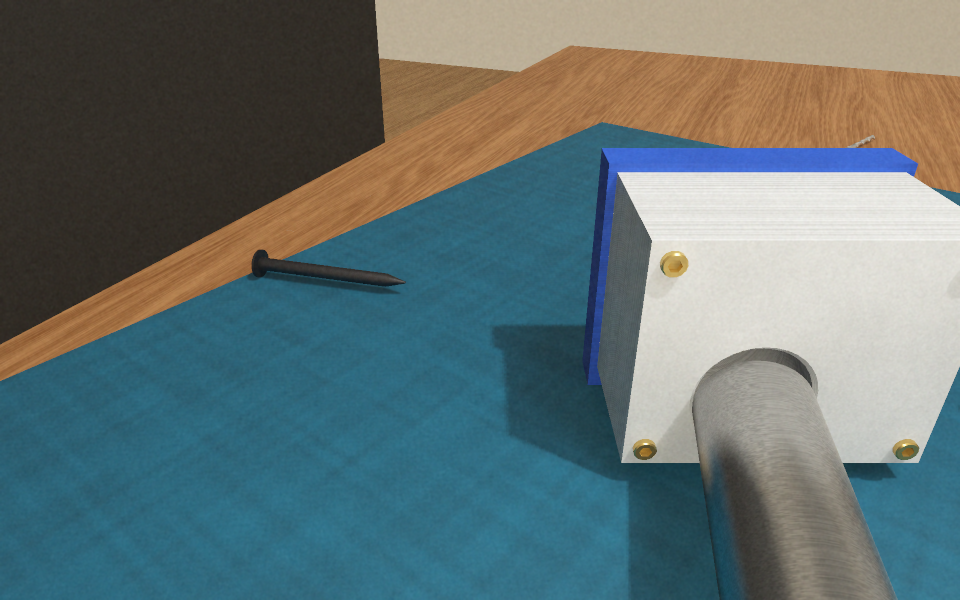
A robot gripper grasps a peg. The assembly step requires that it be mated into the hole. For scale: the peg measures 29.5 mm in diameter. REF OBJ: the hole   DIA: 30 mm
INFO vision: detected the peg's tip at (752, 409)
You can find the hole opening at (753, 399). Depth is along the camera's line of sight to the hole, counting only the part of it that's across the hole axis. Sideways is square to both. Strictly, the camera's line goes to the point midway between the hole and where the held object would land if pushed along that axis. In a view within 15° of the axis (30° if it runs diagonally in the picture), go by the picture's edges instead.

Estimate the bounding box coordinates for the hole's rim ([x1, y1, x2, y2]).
[693, 351, 813, 444]
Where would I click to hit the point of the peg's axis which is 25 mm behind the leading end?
(771, 479)
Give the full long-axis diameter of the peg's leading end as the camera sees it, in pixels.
124
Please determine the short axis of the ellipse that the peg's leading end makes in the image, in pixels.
92
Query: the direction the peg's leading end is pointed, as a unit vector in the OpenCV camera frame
[0.17, -0.49, 0.86]
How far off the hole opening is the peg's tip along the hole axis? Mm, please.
2.7 mm
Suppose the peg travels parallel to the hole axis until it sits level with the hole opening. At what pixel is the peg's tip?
(749, 402)
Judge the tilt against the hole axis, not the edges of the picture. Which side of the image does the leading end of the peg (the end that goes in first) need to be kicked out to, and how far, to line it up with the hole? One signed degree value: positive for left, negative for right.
8°
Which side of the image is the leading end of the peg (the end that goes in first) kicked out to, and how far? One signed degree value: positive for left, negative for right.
-8°
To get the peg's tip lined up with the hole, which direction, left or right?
Right
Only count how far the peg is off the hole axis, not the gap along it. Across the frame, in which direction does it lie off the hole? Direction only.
left
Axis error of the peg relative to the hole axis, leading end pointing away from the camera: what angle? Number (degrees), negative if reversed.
+6
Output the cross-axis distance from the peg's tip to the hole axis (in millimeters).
1.2
